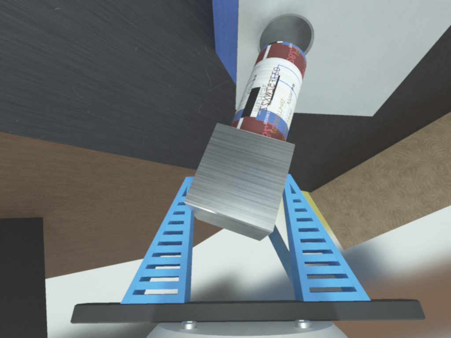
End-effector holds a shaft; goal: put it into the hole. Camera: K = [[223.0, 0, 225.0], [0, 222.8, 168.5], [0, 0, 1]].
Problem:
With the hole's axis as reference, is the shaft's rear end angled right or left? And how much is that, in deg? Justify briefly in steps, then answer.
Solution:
Leading end at (281, 64)
50 mm back along its center line: (258, 131)
If it were straight, that would be at (284, 131)
The difference has a component of 25.6 px left
At about 1.99 px/mm, that's 25.6 / 1.99 = 12.9 mm
Its rear end leans asin(12.9 / 50) = 15° that way, so its leading end points right
So: left, 15°
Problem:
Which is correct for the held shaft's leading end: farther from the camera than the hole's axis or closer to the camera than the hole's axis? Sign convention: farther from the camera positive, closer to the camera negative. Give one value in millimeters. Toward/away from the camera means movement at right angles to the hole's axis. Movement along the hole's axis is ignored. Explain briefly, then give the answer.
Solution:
Leading end at (281, 64), hole at (284, 42)
Gap along the axis ≈ 13.9 mm
Pushed straight in, it lands at (280, 49)
Its miss has a component of 5.4 px farther from the camera
Scale that way ≈ 1.48 px/mm
Offset = 5.4 / 1.48 = 3.6 mm
So: 3.6
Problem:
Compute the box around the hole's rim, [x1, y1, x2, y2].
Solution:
[259, 16, 311, 64]
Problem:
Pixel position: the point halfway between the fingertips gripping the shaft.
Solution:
(237, 177)
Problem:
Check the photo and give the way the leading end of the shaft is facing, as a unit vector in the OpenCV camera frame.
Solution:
[0.33, -0.87, 0.36]
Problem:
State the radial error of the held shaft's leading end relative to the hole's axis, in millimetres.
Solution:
4.6 mm
